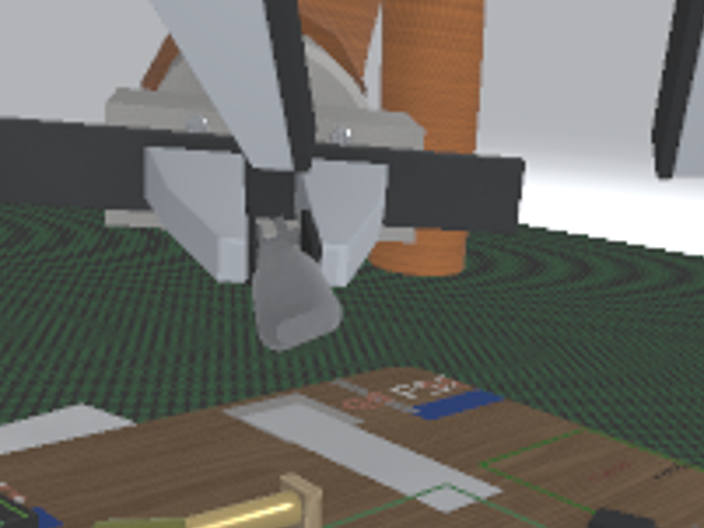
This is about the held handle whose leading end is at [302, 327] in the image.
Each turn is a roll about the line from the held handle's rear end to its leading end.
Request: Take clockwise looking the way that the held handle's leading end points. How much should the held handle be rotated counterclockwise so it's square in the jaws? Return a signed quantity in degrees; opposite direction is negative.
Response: 25
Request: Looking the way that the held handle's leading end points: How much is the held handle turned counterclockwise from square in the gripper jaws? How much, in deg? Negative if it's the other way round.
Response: -25
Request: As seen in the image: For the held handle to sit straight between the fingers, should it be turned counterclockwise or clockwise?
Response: Clockwise
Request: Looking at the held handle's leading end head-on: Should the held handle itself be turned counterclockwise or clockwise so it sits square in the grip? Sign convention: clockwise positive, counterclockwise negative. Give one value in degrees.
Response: 25
